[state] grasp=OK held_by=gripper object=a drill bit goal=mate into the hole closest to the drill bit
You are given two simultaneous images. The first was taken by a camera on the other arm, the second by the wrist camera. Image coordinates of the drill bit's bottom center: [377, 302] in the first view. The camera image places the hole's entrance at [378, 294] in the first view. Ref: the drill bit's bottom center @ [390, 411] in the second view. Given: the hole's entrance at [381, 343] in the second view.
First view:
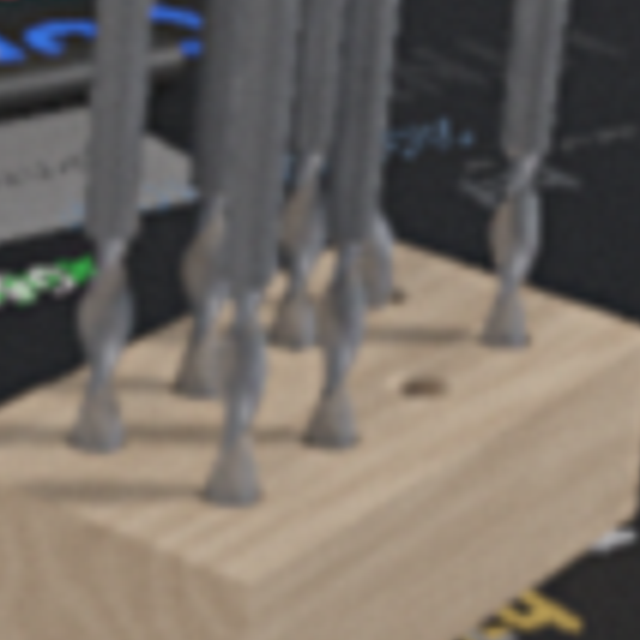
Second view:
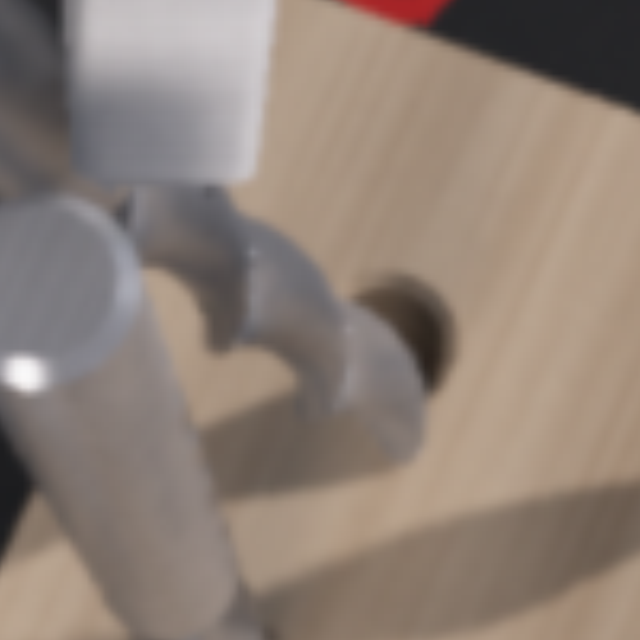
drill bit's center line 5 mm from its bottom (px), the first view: [371, 260]
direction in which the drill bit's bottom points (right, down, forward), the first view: [0.11, 0.92, 0.38]
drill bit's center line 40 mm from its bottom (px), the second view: [66, 149]
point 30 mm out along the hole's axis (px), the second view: [350, 73]
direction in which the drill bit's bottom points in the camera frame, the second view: [0.39, 0.11, 0.92]
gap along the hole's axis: 0.4 mm
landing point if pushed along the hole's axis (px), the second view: [391, 413]
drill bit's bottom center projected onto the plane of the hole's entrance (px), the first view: [376, 305]
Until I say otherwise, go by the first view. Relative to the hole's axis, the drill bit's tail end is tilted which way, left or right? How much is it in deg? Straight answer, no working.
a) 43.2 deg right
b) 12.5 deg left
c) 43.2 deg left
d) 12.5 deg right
b
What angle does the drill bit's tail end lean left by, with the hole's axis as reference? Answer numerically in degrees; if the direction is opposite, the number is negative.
12.5
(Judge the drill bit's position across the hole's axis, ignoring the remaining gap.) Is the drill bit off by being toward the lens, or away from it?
Toward the lens, 3.1 mm.
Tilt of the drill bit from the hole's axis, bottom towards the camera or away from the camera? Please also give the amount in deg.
away, 2.3 deg
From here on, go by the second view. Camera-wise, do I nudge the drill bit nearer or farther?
farther
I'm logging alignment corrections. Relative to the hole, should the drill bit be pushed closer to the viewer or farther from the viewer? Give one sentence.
It should be pushed farther from the viewer.
